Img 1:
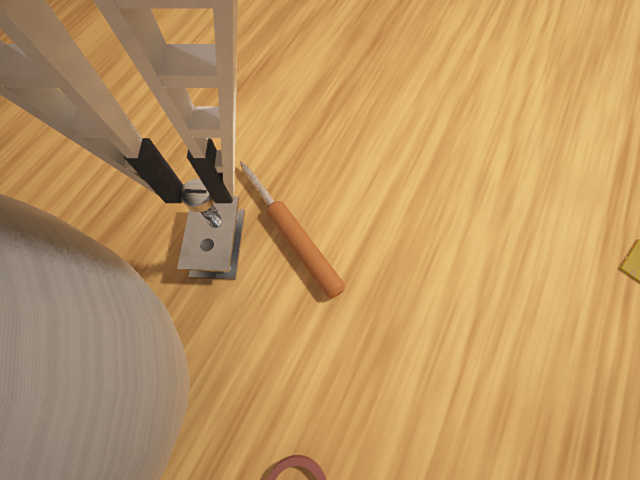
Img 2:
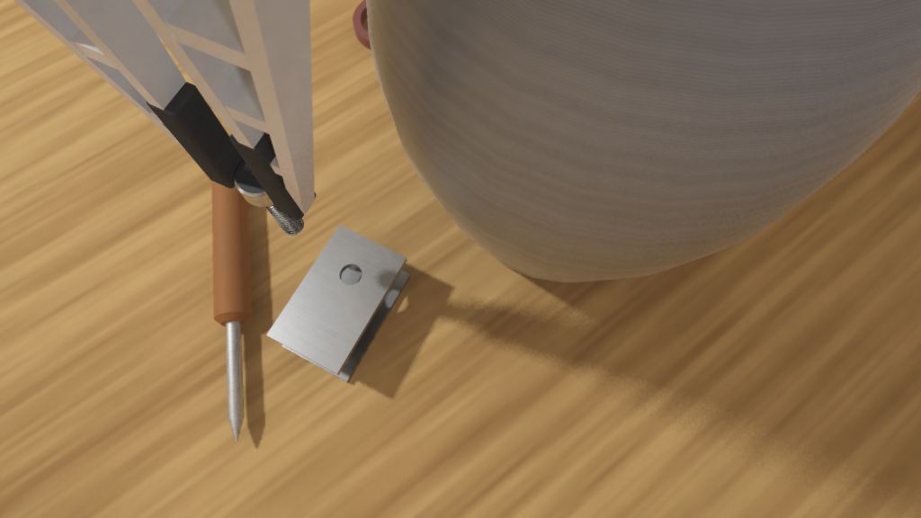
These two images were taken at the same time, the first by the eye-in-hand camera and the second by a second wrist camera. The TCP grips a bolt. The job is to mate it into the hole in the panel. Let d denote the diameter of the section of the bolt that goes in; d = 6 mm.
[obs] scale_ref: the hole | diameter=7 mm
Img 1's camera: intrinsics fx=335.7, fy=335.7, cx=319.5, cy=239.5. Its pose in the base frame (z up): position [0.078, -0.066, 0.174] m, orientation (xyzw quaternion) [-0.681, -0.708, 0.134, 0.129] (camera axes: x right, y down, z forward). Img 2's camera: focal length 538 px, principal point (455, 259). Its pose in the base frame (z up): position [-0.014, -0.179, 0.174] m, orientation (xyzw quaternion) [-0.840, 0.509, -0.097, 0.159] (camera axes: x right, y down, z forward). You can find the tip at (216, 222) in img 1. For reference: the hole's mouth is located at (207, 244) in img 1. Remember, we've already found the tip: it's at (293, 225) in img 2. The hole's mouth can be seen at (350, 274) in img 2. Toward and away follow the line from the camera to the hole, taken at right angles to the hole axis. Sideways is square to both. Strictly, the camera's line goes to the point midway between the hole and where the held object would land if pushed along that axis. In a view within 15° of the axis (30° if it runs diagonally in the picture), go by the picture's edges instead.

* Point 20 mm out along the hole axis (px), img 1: (192, 228)
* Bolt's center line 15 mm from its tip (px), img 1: (205, 206)
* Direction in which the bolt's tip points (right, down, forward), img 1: [-0.02, 0.36, 0.93]
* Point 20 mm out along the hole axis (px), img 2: (337, 249)
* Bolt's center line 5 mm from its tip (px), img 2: (287, 217)
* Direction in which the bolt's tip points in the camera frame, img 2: [0.01, 0.38, 0.92]
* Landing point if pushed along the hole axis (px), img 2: (316, 261)
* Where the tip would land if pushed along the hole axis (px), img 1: (230, 243)
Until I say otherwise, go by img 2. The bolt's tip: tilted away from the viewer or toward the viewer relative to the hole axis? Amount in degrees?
1° toward
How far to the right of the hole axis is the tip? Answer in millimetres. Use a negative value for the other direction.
-6.8
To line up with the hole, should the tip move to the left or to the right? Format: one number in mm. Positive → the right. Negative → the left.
6.8
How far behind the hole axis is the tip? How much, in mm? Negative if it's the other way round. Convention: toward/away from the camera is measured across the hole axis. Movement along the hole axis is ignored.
9.7
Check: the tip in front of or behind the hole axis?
Behind
